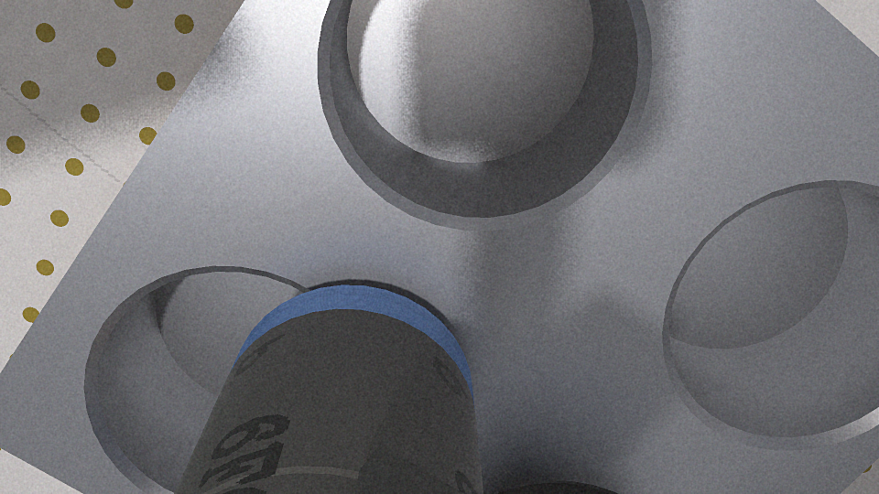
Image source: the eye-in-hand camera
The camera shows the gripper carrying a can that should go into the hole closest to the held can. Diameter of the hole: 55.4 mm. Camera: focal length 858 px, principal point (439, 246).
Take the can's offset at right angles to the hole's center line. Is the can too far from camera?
No
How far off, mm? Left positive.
-22.5 mm
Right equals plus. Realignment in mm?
-22.5 mm
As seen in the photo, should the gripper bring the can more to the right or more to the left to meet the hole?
It should bring it more to the left.
